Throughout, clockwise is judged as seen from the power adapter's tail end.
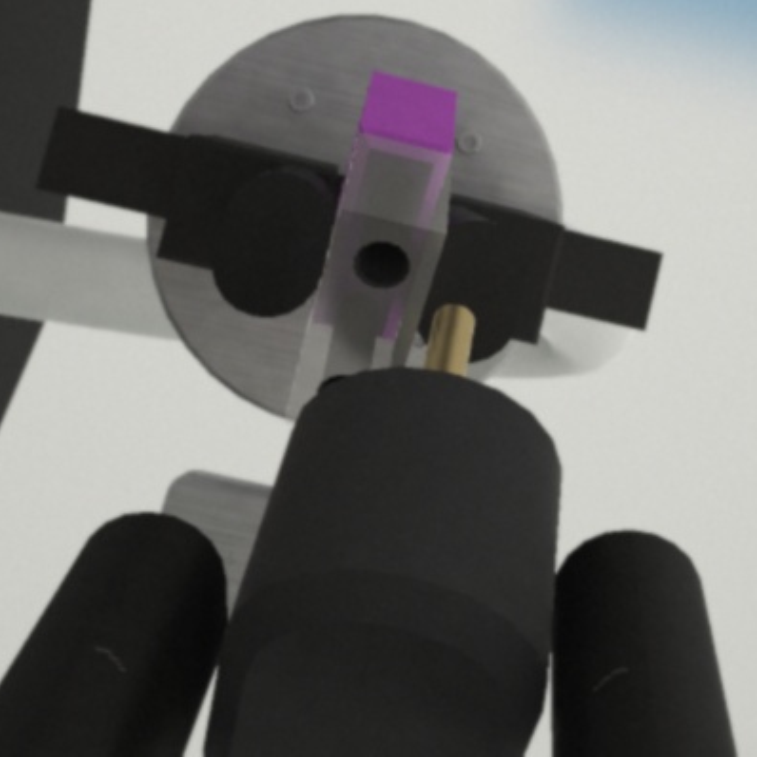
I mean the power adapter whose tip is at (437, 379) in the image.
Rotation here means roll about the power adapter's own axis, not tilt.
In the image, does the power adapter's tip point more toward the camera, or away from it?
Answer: Away
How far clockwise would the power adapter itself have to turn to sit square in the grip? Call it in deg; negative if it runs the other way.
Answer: -12
